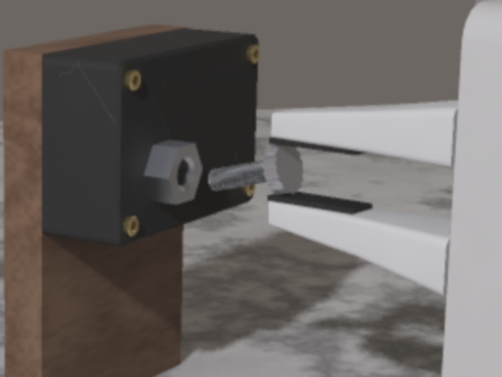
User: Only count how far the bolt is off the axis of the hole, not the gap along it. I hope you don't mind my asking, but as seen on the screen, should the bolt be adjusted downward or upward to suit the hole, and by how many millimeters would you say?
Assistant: Upward, 0.8 mm

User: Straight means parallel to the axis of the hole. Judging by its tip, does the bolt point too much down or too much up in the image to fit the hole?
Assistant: down

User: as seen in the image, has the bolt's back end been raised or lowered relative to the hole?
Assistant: it's been raised.

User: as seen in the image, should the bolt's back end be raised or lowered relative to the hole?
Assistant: it should be lowered.

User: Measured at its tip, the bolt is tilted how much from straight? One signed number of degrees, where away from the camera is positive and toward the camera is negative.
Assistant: +4°

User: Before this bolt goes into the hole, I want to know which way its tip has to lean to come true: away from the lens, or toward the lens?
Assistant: Toward the lens

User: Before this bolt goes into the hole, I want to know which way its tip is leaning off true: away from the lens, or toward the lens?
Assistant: Away from the lens
